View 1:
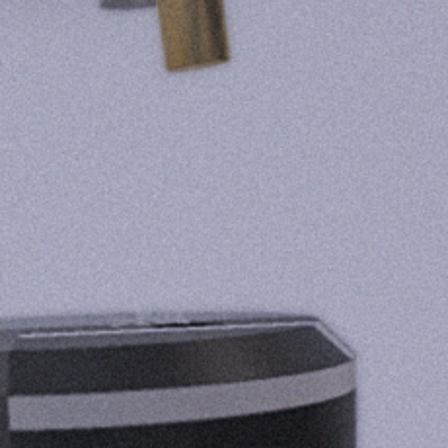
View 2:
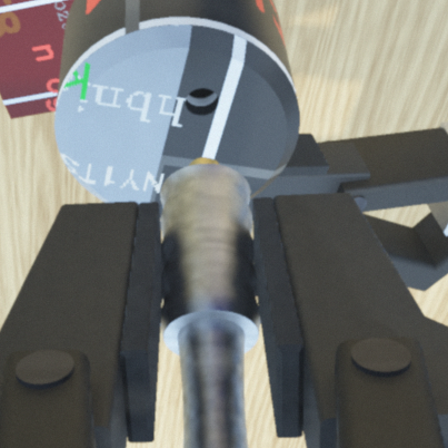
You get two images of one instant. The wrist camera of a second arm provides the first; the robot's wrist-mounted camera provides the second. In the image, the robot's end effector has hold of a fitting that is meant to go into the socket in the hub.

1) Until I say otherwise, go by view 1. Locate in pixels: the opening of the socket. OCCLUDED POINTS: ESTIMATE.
[187, 325]
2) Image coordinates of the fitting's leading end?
[198, 67]
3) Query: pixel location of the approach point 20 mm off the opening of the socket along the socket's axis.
[180, 2]
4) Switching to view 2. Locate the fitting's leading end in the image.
[204, 168]
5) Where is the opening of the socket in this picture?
[202, 102]
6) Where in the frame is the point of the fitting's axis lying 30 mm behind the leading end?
[212, 369]
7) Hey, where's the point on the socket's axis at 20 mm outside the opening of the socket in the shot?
[210, 194]
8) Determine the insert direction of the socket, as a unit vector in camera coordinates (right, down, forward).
[-0.04, -0.69, 0.73]
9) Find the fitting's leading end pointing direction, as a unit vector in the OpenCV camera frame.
[-0.01, -0.76, 0.65]
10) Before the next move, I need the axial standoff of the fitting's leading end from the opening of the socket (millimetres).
16.2 mm
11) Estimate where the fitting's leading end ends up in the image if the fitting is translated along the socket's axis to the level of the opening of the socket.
[198, 95]
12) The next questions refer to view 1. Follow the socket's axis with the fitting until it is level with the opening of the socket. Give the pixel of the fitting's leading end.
[204, 323]
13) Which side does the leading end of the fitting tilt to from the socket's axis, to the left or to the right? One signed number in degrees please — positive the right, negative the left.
+6
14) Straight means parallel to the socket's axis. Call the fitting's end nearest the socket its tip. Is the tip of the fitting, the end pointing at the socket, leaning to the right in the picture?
Yes
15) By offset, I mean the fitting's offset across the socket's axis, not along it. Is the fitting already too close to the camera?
No
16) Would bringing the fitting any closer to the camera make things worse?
No
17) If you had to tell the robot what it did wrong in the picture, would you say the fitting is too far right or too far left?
I'd say it's too far right.
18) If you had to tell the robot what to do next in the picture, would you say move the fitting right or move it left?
I'd say move it left.
